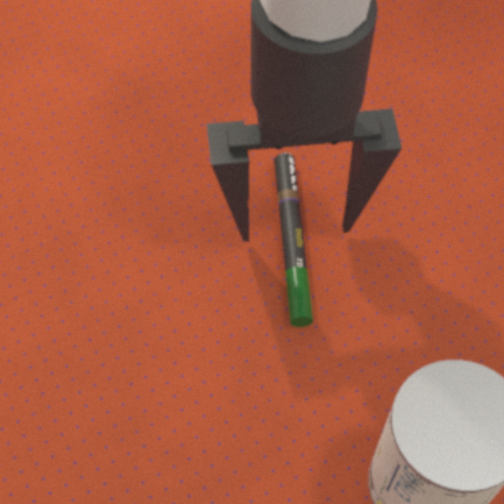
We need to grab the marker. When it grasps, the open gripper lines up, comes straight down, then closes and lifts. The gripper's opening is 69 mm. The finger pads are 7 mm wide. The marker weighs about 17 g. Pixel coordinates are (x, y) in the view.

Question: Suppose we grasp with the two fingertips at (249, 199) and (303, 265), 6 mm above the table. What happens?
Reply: A finger hits the marker on the way in.
